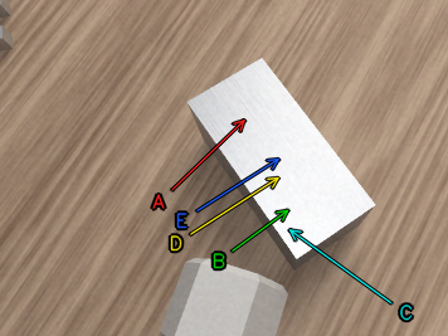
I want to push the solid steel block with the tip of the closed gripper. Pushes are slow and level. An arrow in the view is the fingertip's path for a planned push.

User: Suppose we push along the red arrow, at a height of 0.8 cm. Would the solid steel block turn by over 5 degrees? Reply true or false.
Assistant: true
